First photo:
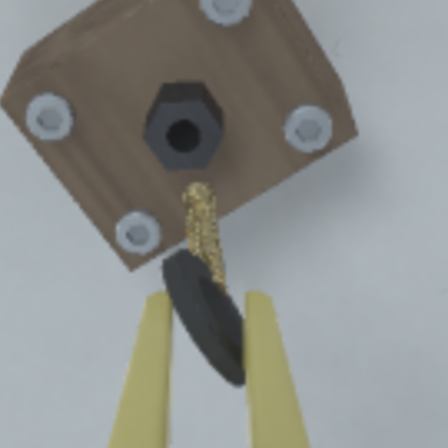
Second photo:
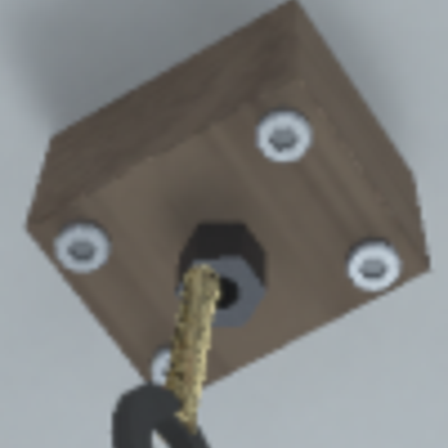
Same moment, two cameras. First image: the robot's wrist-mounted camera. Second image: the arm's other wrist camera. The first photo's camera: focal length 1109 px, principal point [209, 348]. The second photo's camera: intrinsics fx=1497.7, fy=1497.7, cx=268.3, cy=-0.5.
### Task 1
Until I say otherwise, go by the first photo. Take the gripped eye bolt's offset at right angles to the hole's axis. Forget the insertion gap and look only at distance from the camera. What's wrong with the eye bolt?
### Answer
Too far from the camera.

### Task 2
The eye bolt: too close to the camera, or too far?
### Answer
Too far

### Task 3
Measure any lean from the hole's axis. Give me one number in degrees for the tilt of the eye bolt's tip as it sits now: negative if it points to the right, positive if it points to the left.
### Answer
+3°

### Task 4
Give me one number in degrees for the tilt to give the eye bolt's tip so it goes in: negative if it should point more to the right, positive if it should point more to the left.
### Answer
-3°

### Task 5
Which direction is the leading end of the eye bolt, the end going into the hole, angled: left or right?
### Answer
left

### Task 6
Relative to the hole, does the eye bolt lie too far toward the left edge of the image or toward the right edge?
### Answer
It lies too far toward the right edge.

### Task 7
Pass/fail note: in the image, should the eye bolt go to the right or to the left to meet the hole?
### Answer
To the left

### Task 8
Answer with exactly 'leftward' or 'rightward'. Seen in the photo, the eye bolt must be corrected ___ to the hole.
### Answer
leftward
